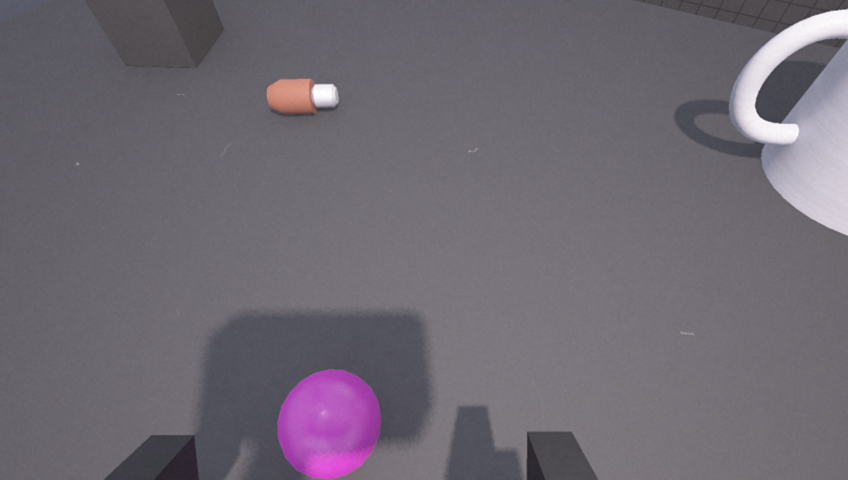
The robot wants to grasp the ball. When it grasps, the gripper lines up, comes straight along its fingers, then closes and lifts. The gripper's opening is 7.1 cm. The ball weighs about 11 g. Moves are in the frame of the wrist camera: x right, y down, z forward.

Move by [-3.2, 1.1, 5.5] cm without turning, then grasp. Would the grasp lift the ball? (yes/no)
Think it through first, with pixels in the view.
Open fingertips: [188, 414] and [393, 412]
Their height above the table: 1.0 cm
Way in: clear.
The fingers overlap it by 2.4 cm from their tips.
Width at the pads: 3.2 cm
Once gripped, the pads press on it head-on.
Weight: about 11 g
Center of mass: [330, 422]
The pads can hold that.
Answer: yes

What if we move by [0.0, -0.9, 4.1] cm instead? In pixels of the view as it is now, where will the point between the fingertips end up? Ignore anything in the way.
[380, 368]

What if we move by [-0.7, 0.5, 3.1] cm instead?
[352, 425]
